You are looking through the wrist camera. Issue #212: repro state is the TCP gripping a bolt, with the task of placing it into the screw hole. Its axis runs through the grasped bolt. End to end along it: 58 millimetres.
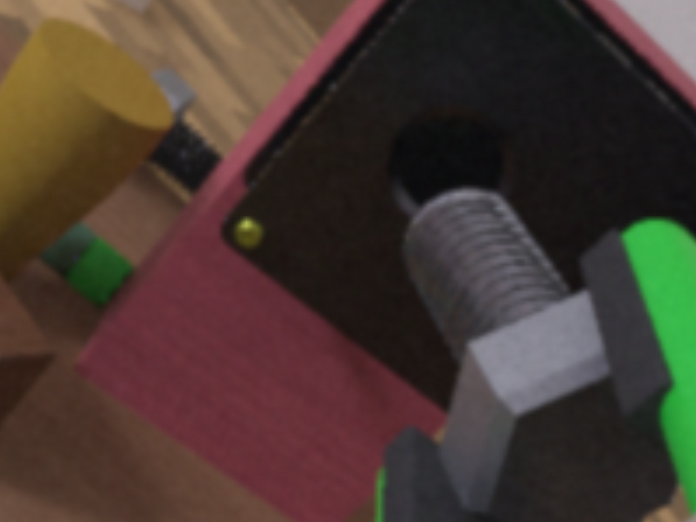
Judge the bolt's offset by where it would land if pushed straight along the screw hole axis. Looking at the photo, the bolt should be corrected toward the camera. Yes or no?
No

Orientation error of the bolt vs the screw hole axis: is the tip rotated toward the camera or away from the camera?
Toward

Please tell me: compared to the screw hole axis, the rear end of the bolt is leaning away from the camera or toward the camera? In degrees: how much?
Away, 8°

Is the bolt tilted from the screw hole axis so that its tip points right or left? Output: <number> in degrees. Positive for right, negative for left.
-17

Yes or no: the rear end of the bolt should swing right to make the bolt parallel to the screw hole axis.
No
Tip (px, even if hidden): [459, 240]
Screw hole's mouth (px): [450, 168]
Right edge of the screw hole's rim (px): [504, 167]
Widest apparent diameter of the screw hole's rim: 107 px
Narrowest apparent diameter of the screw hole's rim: 102 px
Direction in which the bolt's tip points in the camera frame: [-0.28, -0.60, 0.75]
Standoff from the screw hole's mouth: 38 mm
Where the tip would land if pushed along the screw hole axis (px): [457, 161]
